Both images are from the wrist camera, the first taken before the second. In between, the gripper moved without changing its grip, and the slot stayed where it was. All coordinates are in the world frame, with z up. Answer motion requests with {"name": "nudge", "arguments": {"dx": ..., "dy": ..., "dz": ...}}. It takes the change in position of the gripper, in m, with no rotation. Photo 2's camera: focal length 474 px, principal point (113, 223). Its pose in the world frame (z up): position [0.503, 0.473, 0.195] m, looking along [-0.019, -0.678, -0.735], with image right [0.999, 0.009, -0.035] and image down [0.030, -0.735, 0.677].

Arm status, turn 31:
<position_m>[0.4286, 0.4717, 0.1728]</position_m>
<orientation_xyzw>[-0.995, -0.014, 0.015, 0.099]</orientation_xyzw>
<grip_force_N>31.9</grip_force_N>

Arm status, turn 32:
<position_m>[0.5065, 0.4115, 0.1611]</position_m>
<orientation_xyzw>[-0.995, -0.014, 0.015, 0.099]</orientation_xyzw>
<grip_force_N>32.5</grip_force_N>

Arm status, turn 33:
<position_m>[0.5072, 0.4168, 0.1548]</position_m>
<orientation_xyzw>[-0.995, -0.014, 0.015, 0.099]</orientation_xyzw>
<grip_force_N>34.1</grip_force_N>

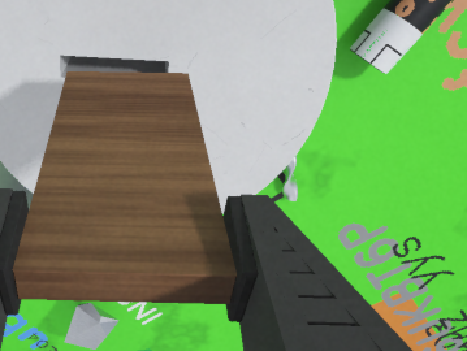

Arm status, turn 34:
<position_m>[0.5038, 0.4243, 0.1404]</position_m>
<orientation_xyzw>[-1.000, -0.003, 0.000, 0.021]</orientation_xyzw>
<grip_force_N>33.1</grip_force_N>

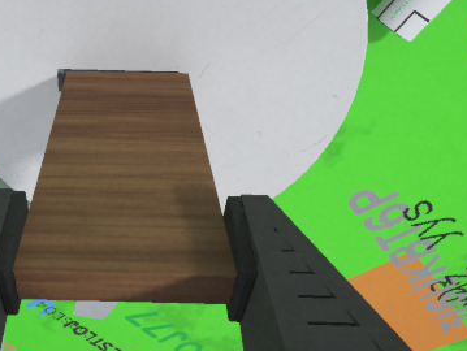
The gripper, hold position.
{"name": "nudge", "arguments": {"dx": 0.0000, "dy": 0.0000, "dz": 0.0000}}
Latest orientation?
[-1.000, -0.003, 0.000, 0.021]
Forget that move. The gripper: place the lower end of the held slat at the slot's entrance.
{"name": "nudge", "arguments": {"dx": -0.0024, "dy": 0.0001, "dz": -0.0004}}
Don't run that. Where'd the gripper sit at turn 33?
[0.5072, 0.4168, 0.1548]
